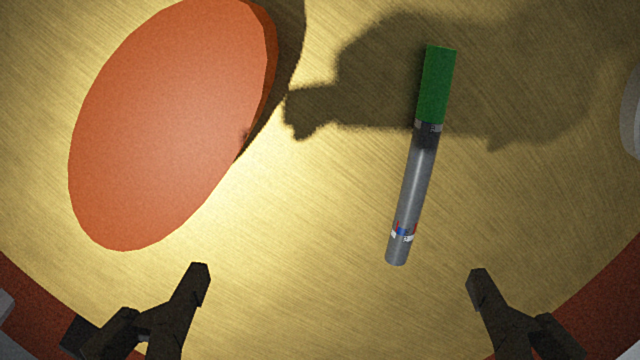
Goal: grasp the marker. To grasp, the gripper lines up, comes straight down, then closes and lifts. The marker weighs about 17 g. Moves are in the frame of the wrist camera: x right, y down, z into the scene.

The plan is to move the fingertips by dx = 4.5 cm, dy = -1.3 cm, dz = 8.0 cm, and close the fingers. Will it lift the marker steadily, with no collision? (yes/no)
yes

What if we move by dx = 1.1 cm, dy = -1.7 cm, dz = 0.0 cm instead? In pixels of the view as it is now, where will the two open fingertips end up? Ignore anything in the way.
[233, 232] and [492, 237]

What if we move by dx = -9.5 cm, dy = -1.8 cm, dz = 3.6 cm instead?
[88, 212] and [256, 226]

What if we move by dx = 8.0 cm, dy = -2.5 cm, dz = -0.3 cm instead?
[411, 211] and [600, 210]
